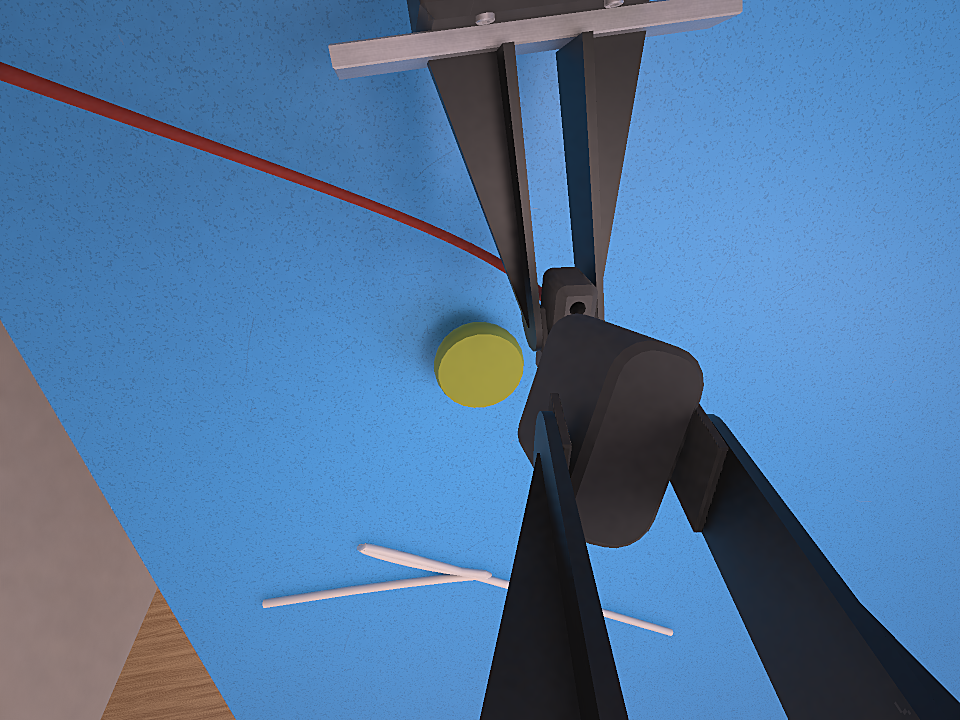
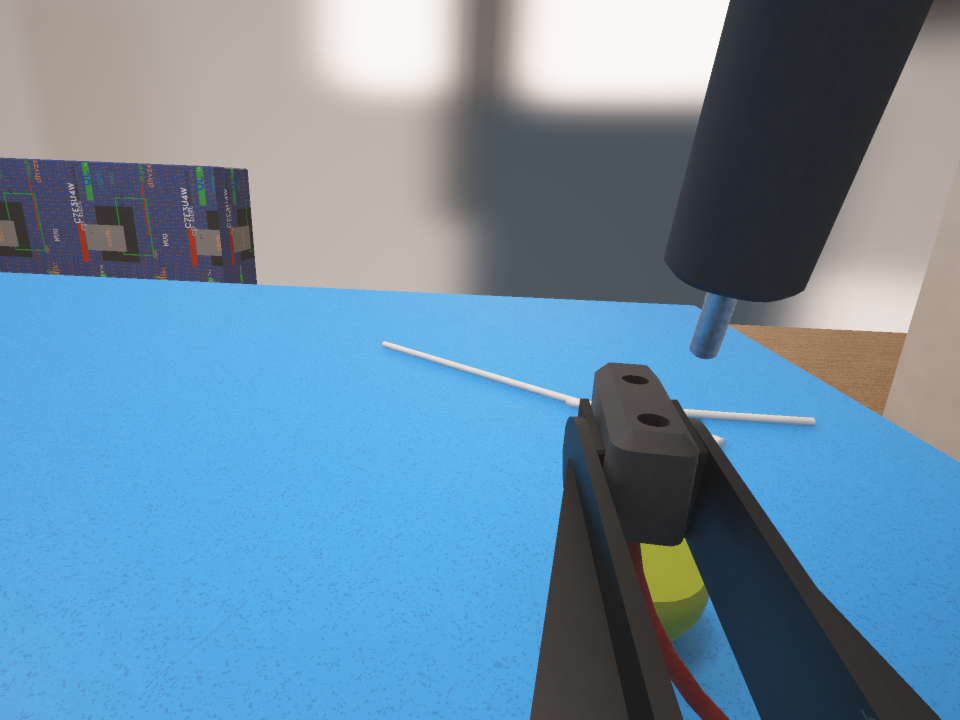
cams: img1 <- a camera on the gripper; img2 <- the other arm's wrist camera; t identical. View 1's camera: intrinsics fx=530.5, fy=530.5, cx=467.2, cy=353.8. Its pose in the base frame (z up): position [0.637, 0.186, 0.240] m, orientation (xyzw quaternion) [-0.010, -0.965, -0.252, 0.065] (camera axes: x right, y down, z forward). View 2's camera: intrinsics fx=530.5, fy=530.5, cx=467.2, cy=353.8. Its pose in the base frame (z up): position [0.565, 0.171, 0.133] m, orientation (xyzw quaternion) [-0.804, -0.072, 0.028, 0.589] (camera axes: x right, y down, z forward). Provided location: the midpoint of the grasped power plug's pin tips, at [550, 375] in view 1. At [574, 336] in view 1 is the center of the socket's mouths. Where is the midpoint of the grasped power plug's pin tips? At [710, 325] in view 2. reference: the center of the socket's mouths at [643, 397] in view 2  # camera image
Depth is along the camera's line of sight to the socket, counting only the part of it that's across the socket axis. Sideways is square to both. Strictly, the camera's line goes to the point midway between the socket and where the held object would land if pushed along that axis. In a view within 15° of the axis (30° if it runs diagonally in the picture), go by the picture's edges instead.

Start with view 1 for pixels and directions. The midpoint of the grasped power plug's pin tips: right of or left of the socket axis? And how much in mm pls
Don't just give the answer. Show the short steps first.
Tip at [550, 375], socket at [574, 336]
Gap along the axis ≈ 12.5 mm
Pushed straight in, it lands at [539, 354]
Its miss has a component of 38.9 px left
Scale that way ≈ 3.22 px/mm
Offset = 38.9 / 3.22 = 12.1 mm
Answer: Left, 12.1 mm
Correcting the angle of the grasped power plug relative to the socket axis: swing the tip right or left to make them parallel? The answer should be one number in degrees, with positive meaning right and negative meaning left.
8
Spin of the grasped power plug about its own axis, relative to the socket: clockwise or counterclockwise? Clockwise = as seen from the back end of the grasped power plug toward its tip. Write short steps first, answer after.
Across its tip, its midline runs from [538, 411] to [562, 338]
Matched to the socket, that would run from [550, 413] to [550, 336]
So it's rolled about 18° clockwise
Answer: Clockwise
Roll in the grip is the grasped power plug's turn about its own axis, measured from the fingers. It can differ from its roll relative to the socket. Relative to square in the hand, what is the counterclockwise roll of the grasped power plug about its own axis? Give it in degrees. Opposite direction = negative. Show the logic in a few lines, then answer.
Across its tip, its midline runs from [538, 411] to [562, 338]
Square in the fingers, that would run from [548, 413] to [552, 336]
So it's rolled about 16° clockwise
Answer: -16
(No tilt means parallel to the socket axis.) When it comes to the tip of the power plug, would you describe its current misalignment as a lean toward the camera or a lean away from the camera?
Away
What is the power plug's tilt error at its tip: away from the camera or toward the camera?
The tip is off by 17° away from the camera.
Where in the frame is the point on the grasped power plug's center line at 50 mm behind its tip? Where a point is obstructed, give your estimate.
[612, 430]
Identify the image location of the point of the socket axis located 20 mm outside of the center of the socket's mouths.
[596, 369]
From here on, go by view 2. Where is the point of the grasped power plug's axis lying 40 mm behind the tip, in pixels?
[796, 71]
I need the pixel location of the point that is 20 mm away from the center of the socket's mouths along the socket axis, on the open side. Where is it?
[659, 285]
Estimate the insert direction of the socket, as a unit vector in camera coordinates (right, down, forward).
[-0.03, 0.95, 0.30]
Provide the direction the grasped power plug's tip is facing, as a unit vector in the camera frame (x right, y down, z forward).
[-0.02, 0.81, 0.59]
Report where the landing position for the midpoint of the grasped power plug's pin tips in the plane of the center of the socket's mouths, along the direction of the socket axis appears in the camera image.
[698, 391]
